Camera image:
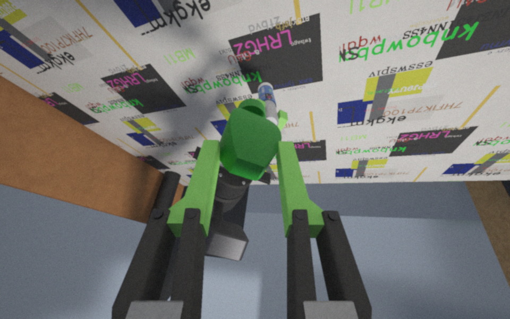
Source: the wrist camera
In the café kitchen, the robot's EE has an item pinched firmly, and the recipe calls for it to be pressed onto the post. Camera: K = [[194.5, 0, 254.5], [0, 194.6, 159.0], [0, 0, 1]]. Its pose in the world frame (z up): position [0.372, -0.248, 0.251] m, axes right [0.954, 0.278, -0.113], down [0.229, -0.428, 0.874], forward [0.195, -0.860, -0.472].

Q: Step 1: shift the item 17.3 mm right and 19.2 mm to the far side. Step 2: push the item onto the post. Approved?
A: Yes. It's already straight, so go ahead.

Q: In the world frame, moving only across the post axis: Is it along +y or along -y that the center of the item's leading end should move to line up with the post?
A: -y

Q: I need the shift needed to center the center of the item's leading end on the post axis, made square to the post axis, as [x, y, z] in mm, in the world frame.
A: [23.3, -10.4, 4.5]
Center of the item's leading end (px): (251, 112)
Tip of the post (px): (270, 123)
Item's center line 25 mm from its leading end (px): (250, 125)
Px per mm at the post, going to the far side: 0.9
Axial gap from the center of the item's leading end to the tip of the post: 10.6 mm
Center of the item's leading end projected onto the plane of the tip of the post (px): (251, 107)
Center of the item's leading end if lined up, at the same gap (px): (270, 128)
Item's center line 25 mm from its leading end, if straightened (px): (251, 125)
